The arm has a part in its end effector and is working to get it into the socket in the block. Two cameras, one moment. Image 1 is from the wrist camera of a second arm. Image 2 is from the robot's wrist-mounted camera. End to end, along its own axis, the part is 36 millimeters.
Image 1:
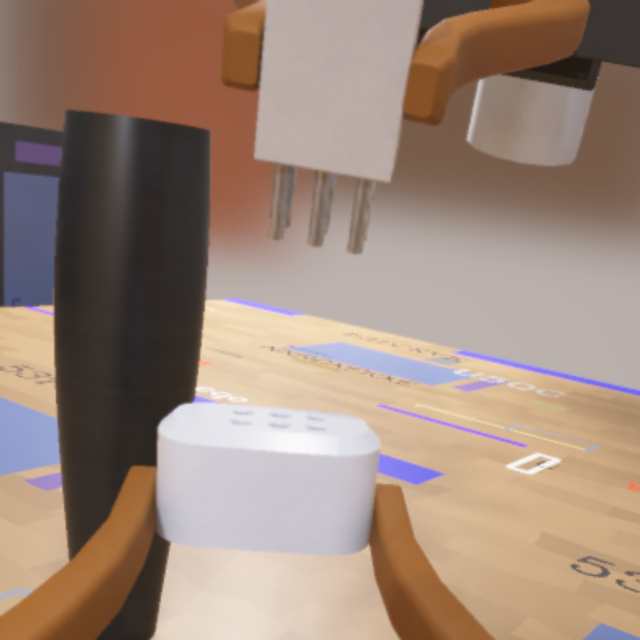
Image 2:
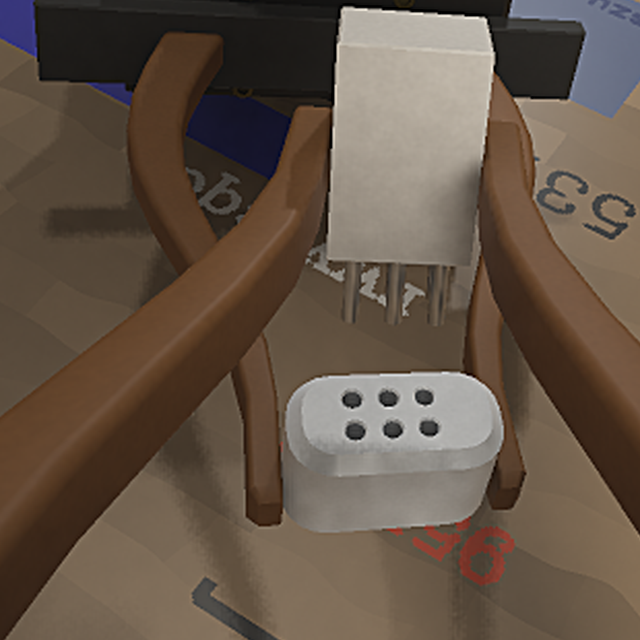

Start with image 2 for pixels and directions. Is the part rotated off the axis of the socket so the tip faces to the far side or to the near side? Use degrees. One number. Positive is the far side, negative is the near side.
-14
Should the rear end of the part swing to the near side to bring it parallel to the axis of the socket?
Yes
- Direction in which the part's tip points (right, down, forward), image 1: [-0.13, 0.81, 0.57]
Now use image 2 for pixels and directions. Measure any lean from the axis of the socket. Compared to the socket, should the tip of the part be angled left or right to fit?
Left.
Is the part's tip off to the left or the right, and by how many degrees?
The right, 6°
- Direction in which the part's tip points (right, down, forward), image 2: [-0.11, 0.89, 0.44]
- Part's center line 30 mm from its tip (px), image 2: (411, 80)
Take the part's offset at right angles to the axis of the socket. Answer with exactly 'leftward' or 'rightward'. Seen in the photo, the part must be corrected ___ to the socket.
rightward
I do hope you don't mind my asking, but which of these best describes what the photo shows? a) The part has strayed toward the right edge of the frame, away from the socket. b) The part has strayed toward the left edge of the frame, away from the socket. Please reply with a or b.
b
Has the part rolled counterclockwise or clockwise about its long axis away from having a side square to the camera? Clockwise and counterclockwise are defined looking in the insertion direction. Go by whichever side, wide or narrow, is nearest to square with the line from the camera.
Counterclockwise
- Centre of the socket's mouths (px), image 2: (390, 412)
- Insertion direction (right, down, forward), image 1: [-0.09, 0.94, 0.34]
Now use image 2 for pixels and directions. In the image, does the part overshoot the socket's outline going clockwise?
Yes.
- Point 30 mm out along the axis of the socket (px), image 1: (296, 188)
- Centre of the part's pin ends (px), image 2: (393, 307)
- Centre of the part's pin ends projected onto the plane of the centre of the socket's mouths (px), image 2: (368, 423)
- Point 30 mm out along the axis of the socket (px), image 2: (424, 265)
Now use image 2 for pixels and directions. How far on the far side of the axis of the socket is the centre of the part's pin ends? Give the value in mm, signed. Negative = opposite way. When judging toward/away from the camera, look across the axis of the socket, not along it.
-2.4
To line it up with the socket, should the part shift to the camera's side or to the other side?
the other side
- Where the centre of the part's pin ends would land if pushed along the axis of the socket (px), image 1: (302, 418)
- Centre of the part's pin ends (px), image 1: (318, 237)
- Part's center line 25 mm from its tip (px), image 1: (345, 21)
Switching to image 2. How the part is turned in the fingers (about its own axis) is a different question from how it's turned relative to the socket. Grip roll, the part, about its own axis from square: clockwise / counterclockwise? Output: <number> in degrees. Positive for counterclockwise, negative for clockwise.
3
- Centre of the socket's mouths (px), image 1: (279, 419)
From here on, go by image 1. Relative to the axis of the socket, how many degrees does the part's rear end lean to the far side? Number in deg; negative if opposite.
-15
